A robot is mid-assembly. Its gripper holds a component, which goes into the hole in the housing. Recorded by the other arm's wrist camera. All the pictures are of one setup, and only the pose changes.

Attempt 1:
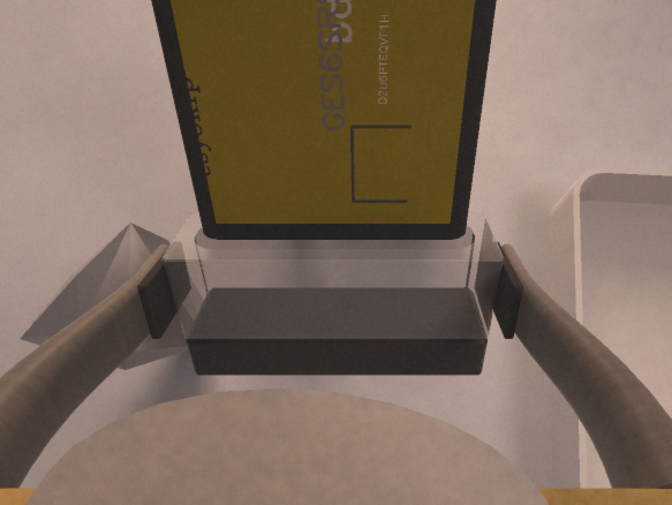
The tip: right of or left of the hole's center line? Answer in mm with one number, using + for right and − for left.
0.0
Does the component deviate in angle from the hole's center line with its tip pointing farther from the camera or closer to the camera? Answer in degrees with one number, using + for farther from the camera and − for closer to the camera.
0
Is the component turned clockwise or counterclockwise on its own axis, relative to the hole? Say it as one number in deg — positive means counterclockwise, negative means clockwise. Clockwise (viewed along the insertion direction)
0
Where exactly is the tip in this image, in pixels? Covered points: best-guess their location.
(335, 231)
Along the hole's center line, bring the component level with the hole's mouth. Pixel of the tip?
(335, 234)

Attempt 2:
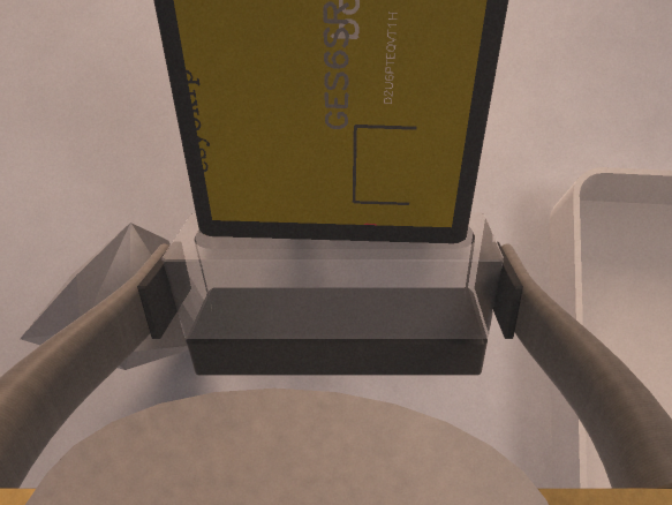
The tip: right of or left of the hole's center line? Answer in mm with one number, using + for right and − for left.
-0.3
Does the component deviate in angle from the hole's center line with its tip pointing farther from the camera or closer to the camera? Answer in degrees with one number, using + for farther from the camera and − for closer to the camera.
1
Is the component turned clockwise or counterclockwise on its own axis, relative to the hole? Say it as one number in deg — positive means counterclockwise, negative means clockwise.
0
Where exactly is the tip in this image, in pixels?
(333, 231)
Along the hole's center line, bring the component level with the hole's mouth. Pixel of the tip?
(334, 238)
